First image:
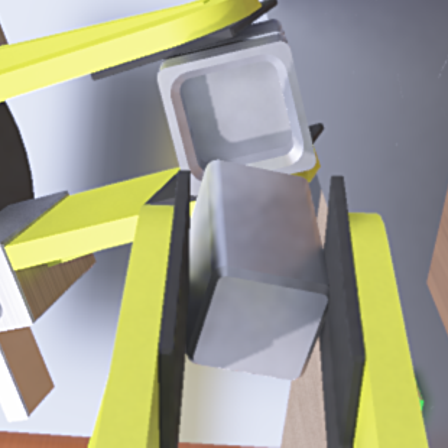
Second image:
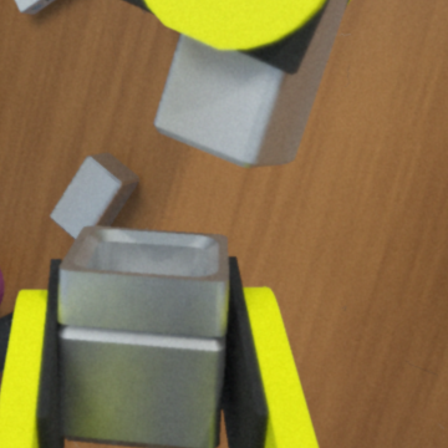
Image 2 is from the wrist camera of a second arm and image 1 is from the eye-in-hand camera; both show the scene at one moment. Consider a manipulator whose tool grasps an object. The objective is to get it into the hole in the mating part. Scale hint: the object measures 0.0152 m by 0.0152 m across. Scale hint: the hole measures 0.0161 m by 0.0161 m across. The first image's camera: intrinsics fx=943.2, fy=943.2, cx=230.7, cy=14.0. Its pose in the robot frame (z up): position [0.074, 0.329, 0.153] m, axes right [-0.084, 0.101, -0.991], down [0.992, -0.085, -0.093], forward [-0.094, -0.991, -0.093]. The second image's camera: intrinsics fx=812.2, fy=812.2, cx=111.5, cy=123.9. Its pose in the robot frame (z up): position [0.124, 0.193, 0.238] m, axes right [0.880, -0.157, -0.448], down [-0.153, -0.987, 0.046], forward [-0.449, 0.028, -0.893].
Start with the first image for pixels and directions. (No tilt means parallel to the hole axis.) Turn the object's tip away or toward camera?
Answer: away
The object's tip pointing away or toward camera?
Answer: toward
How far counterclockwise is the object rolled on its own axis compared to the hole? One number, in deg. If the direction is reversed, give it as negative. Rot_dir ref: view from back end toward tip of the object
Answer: -28
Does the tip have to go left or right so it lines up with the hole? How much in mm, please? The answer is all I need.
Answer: 1 mm left
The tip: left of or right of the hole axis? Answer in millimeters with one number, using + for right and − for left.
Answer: +1
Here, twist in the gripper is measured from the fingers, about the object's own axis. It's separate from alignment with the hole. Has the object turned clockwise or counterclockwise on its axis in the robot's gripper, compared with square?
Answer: clockwise
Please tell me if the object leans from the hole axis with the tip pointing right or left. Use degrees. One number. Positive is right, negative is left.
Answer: -2
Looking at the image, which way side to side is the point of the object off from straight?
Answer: Left
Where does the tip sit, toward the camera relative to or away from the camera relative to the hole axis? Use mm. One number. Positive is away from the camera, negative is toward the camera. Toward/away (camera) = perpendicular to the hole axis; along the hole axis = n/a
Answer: +9
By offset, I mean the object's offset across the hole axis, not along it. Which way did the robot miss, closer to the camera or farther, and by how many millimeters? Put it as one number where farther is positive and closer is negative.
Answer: +9 mm
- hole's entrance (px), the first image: (237, 119)
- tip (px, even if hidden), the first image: (246, 209)
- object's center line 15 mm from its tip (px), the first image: (253, 275)
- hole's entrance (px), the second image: (149, 250)
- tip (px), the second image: (223, 147)
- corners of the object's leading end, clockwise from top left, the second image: (155, 131), (204, 130), (288, 163), (245, 168)
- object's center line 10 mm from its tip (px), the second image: (245, 75)
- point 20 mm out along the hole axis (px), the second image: (155, 107)
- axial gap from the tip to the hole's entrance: 15 mm
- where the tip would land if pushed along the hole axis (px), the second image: (217, 258)
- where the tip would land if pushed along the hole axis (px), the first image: (244, 175)
